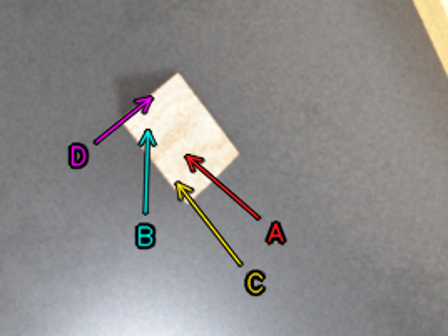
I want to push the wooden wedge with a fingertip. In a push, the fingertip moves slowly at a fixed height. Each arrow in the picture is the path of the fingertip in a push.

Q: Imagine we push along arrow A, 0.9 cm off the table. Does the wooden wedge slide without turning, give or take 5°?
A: Yes.
